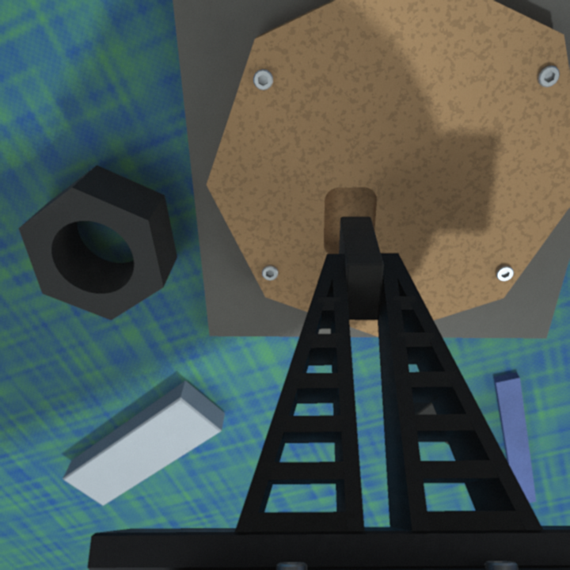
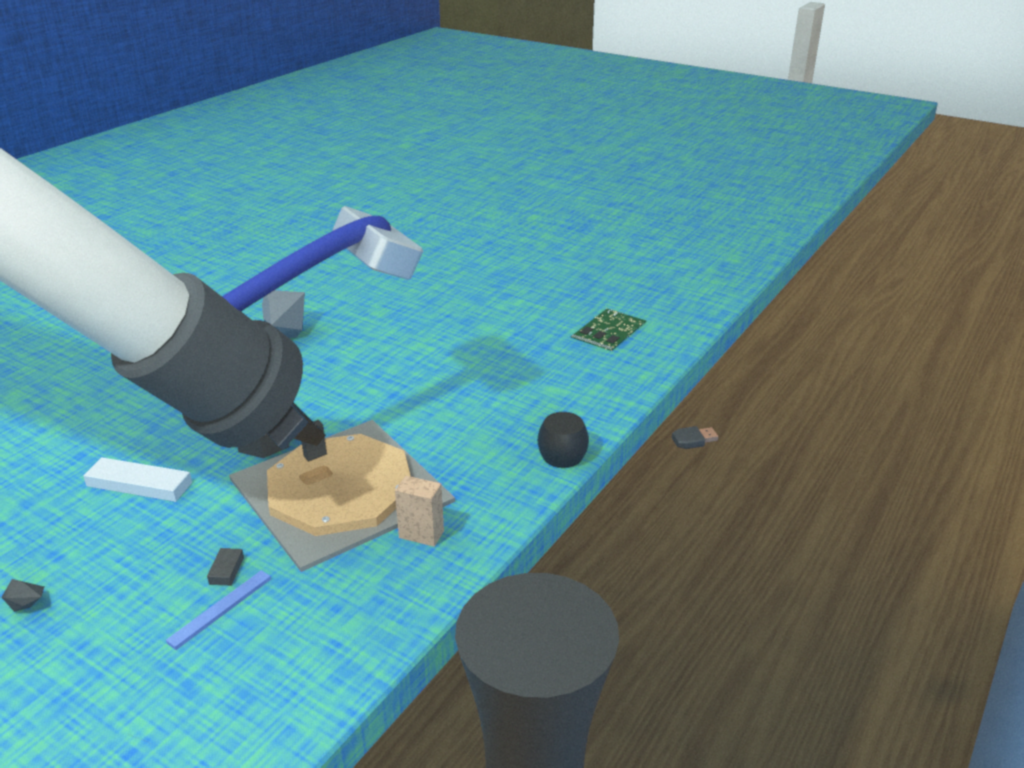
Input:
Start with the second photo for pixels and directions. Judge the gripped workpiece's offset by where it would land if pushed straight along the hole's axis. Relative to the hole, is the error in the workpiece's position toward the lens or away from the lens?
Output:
Away from the lens
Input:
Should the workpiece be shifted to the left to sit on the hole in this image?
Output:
Yes
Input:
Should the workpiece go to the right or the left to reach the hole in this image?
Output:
The left
